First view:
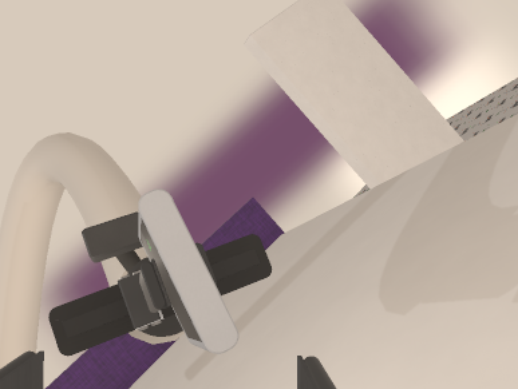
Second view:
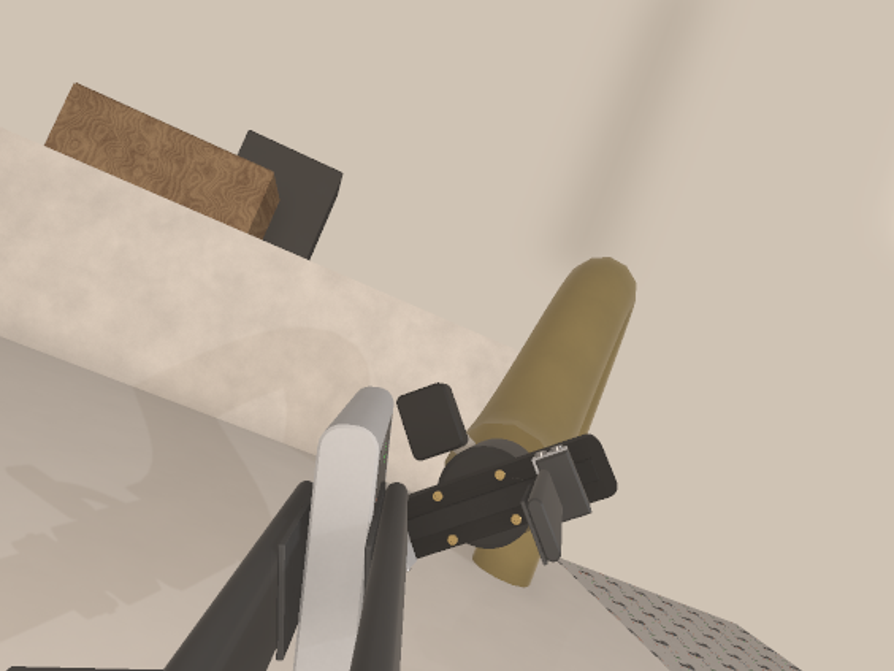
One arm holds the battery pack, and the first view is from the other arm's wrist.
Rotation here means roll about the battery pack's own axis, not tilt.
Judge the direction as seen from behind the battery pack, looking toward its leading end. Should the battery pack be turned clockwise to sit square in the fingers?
no
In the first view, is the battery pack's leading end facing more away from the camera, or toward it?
toward
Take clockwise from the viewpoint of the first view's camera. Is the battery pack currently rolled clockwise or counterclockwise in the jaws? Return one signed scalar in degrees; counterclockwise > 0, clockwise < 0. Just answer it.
+5
